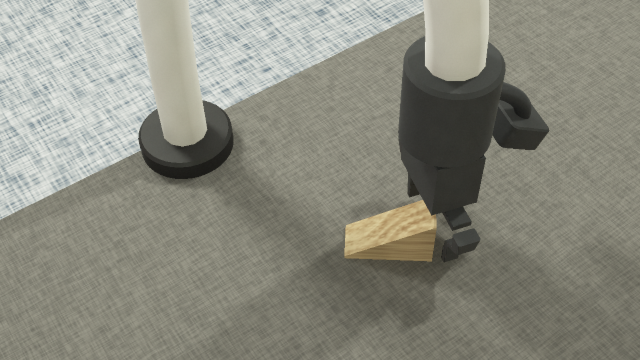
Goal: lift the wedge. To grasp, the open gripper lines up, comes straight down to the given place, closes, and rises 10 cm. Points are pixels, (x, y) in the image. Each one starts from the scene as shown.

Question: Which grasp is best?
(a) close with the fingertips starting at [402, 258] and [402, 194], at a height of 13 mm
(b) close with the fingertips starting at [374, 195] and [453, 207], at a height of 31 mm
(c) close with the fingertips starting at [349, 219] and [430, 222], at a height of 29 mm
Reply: (a)

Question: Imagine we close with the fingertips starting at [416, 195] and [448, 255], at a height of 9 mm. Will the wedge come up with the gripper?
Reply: No

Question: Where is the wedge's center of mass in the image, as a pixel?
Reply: [401, 233]

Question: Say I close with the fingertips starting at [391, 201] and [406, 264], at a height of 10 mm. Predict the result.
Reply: It's held firmly, and lifts cleanly.

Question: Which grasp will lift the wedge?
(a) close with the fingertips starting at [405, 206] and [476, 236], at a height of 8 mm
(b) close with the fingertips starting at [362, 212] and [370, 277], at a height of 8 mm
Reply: (b)

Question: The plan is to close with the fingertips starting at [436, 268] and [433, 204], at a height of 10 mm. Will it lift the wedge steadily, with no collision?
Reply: Yes.
